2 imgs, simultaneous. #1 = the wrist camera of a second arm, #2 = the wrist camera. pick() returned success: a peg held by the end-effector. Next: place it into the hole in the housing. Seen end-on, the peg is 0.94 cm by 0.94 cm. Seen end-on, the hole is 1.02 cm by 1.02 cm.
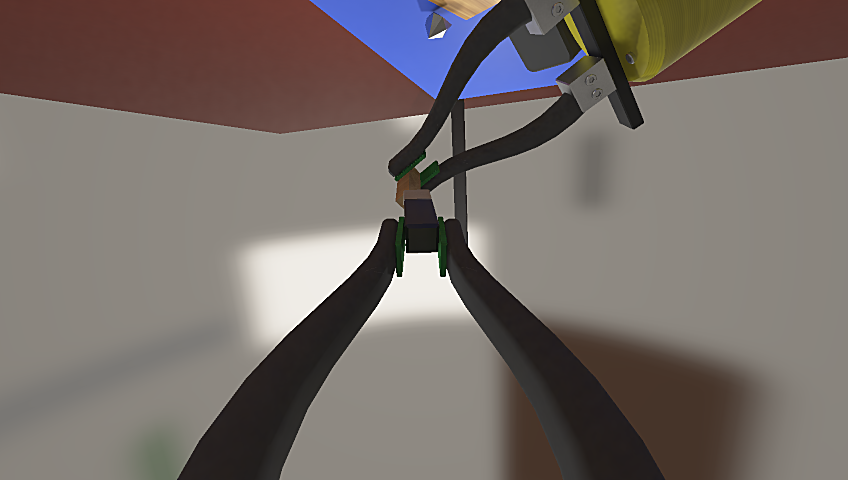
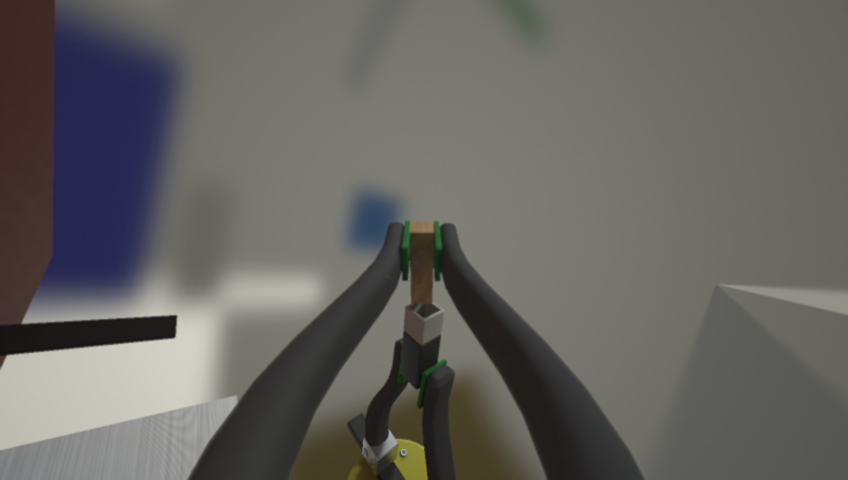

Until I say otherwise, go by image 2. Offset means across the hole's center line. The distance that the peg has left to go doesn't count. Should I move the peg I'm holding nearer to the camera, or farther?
I should move it nearer.

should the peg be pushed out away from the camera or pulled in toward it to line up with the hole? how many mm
pulled in toward the camera, 3.8 mm

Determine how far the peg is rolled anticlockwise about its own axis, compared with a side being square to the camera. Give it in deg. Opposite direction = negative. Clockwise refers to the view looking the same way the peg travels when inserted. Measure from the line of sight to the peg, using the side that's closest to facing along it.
0

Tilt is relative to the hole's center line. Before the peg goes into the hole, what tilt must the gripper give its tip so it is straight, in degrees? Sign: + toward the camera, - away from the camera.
+8°

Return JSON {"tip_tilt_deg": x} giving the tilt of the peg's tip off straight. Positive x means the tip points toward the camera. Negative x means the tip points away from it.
{"tip_tilt_deg": -8}

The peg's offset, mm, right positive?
-1.9 mm

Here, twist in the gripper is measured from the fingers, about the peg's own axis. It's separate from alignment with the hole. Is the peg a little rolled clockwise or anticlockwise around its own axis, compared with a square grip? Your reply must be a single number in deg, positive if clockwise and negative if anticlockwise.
0
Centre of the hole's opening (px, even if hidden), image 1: x=416, y=201
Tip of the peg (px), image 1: x=408, y=202
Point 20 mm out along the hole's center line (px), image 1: x=414, y=188
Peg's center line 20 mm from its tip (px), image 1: x=408, y=184
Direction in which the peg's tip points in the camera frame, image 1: [0.02, 0.59, -0.81]
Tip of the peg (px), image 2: x=421, y=296
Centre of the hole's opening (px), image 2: x=424, y=308
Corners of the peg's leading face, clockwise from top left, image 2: x=411, y=289, x=431, y=289, x=432, y=303, x=410, y=303
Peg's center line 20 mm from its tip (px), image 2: x=421, y=259
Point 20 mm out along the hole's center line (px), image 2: x=428, y=267
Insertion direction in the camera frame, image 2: [-0.08, 0.94, 0.33]
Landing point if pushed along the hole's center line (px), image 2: x=421, y=302
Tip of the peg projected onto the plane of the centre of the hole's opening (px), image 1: x=408, y=204
